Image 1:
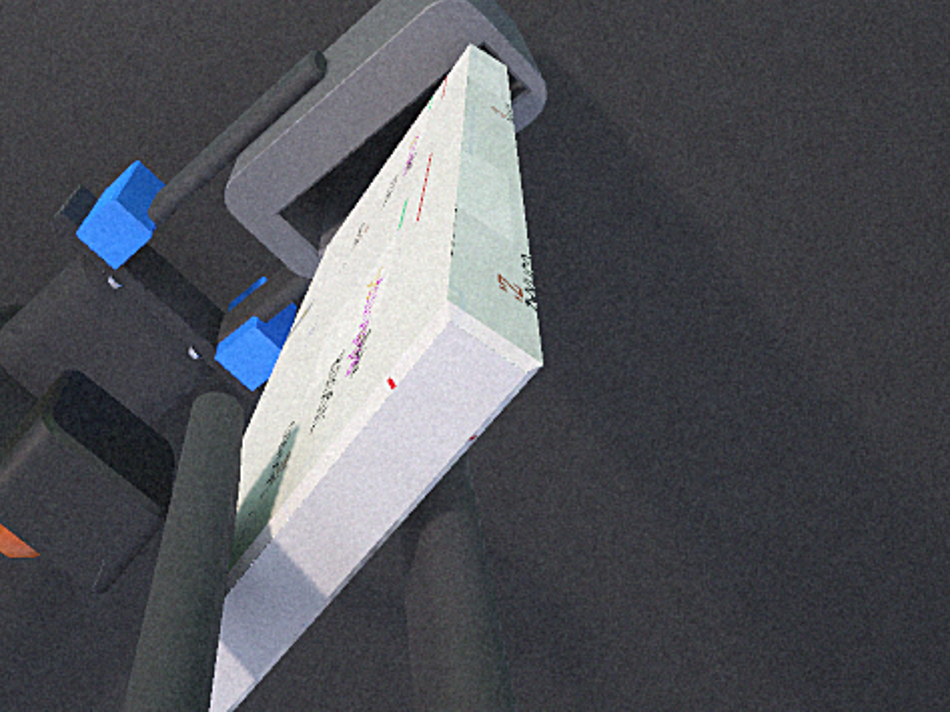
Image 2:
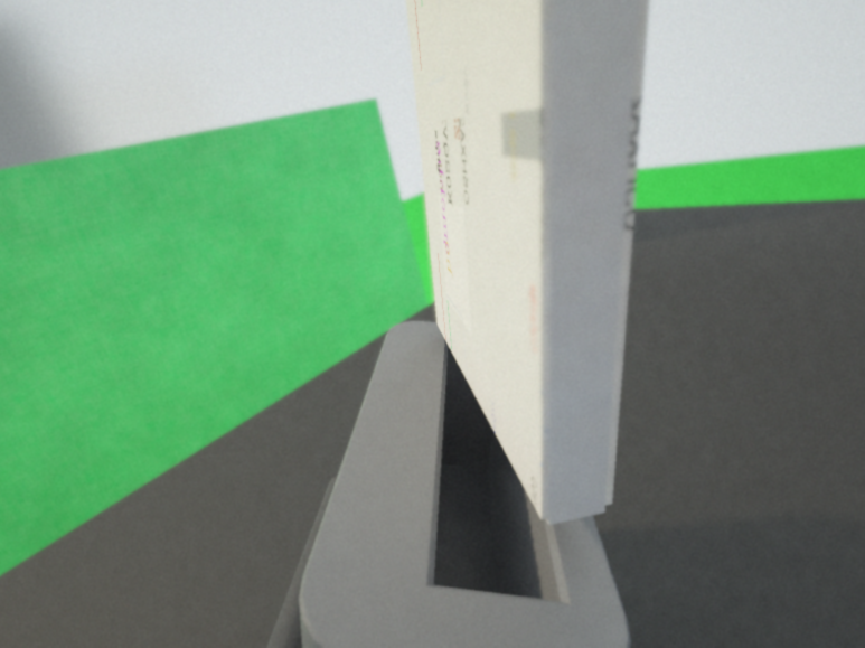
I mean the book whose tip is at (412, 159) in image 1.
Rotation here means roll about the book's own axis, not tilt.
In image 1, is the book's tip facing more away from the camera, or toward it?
Away

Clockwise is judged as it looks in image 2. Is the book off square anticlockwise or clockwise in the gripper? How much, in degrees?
27° clockwise

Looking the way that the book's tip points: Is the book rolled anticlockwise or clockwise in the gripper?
Clockwise

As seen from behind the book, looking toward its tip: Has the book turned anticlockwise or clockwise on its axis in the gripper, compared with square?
Clockwise

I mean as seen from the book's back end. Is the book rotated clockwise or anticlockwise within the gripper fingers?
Clockwise
